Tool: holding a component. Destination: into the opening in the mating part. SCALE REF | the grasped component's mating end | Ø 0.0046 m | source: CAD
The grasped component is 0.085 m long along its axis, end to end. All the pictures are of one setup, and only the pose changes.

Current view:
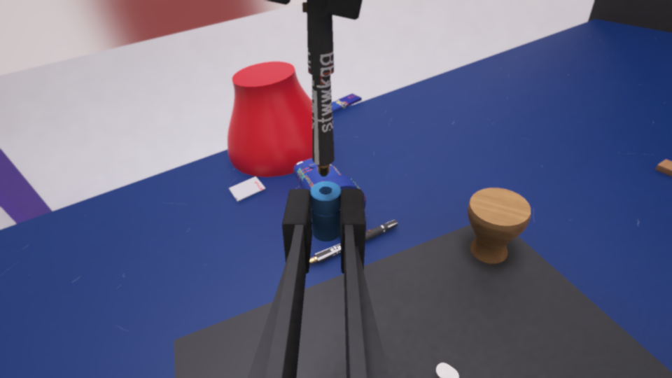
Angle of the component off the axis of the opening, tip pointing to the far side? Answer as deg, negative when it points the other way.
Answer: 0

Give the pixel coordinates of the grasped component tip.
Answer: x=323, y=174

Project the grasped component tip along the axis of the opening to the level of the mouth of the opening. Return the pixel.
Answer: x=324, y=195

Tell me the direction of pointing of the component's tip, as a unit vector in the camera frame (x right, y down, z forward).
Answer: [0.00, 0.78, 0.62]

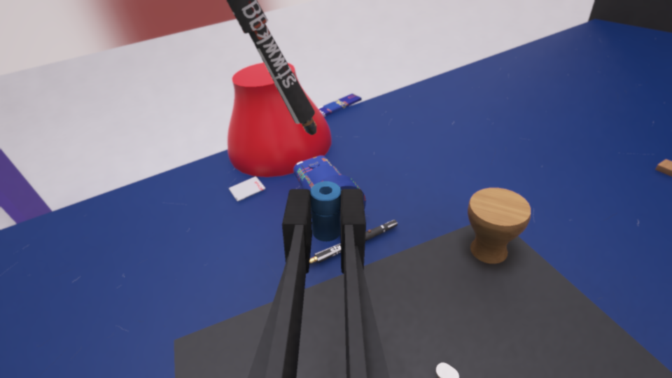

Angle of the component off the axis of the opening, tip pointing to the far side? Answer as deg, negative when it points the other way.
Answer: 0

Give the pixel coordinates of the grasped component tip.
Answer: x=313, y=132

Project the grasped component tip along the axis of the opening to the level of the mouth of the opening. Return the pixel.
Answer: x=315, y=187

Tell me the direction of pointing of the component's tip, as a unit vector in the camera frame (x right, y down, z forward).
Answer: [0.39, 0.70, 0.60]

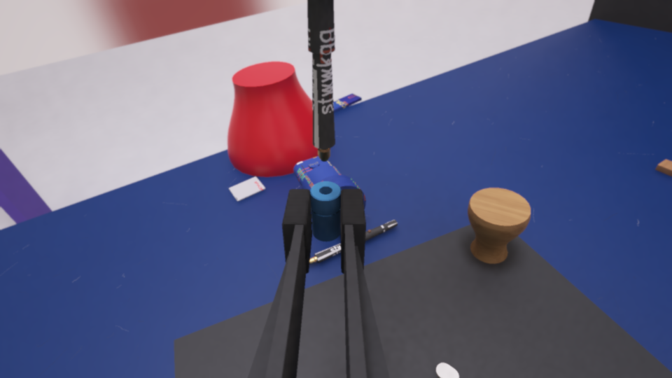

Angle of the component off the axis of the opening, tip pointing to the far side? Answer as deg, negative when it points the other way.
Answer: 0

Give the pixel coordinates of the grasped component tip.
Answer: x=324, y=159

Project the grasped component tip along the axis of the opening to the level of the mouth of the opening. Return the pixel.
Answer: x=325, y=194

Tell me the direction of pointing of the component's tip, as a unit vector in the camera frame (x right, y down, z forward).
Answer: [0.00, 0.78, 0.62]

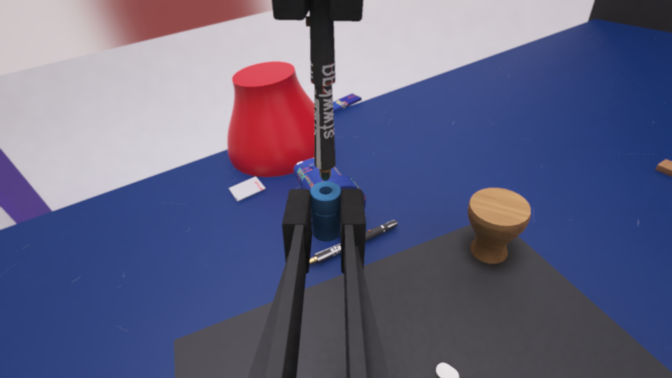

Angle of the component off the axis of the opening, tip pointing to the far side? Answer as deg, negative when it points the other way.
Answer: 0

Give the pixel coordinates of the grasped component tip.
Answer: x=325, y=178

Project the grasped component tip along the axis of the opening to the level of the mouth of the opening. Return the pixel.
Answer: x=325, y=190

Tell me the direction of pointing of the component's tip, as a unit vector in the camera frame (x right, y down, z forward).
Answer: [0.00, 0.78, 0.62]

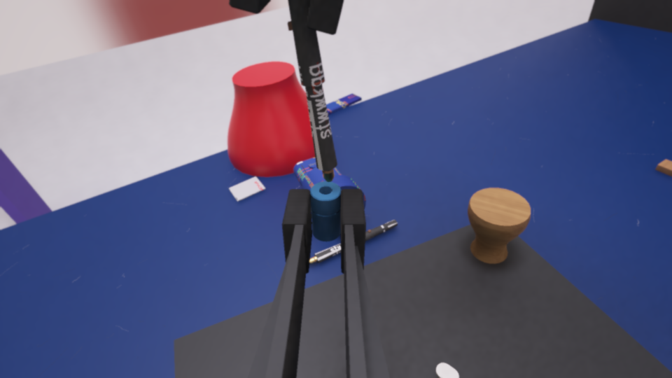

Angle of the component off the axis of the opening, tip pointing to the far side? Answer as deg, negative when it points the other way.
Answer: -3

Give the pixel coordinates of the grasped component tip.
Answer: x=329, y=180

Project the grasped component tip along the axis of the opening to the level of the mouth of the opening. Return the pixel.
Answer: x=329, y=189

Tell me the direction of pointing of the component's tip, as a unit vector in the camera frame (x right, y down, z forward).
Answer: [0.13, 0.81, 0.58]

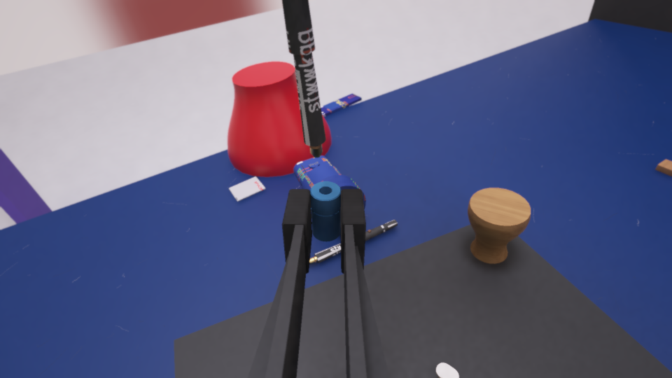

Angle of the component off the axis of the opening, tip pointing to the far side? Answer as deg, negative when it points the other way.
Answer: 2

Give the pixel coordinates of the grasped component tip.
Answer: x=317, y=155

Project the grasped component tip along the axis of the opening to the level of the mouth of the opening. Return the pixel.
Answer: x=318, y=189

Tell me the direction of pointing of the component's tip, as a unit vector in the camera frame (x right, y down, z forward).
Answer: [0.08, 0.75, 0.66]

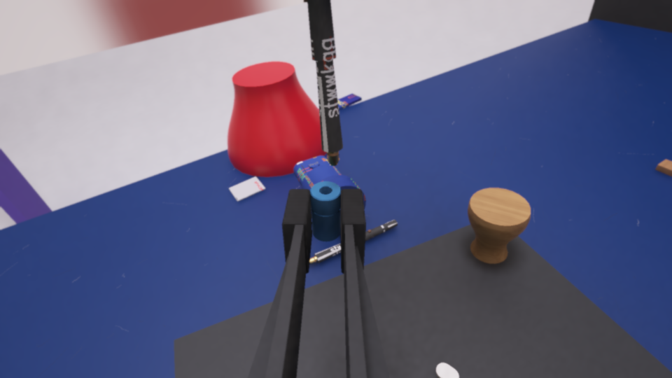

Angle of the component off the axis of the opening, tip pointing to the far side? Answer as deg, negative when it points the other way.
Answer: -7

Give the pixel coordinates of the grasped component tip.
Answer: x=333, y=164

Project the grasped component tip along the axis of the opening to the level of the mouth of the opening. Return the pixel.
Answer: x=334, y=186

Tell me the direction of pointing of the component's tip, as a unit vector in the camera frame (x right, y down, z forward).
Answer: [0.08, 0.85, 0.52]

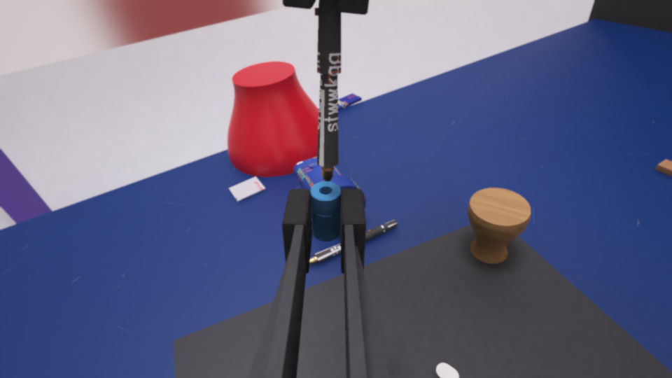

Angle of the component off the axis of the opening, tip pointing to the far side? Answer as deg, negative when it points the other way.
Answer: -12

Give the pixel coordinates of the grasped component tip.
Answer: x=327, y=180

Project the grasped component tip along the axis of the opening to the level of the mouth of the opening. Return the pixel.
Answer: x=327, y=195

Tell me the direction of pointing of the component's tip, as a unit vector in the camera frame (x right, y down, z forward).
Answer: [-0.02, 0.89, 0.45]
